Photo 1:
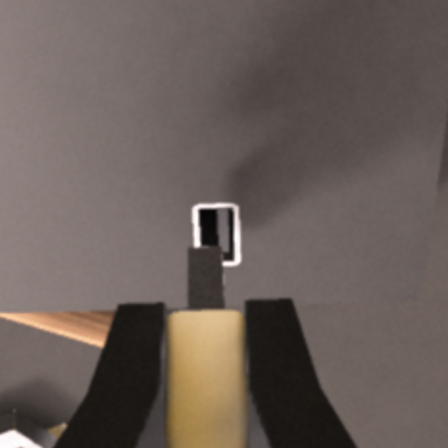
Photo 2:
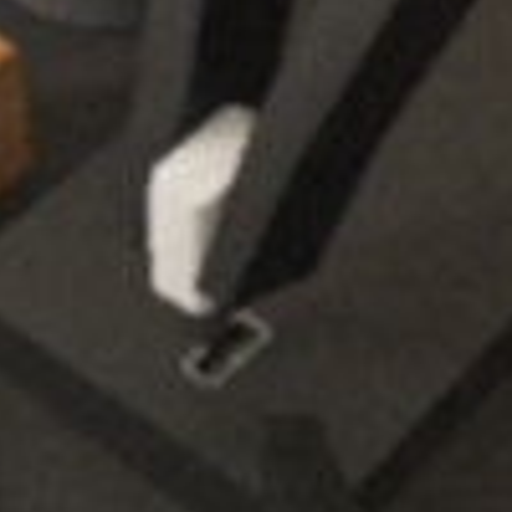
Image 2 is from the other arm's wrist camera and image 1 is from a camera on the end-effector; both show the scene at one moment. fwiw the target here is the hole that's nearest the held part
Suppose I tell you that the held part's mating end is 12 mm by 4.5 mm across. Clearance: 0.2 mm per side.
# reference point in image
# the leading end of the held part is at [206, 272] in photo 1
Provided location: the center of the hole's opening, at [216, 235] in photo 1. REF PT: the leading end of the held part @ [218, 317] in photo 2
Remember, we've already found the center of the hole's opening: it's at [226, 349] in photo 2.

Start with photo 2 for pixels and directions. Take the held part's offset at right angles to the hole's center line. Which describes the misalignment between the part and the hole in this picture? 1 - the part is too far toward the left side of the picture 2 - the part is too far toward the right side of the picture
1
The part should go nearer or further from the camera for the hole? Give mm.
Nearer, 1.1 mm.
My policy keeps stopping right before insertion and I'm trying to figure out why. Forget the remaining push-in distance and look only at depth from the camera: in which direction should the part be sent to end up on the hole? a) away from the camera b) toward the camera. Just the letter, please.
b
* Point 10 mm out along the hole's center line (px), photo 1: [218, 295]
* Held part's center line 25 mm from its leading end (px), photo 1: [208, 438]
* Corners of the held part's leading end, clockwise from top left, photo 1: [187, 245], [222, 244], [224, 298], [191, 299]
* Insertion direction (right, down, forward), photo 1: [-0.02, -0.78, 0.63]
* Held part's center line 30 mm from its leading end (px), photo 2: [217, 174]
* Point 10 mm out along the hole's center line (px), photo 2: [226, 306]
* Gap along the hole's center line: 6.3 mm
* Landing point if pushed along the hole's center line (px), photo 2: [219, 343]
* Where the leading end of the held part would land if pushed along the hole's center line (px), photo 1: [205, 235]
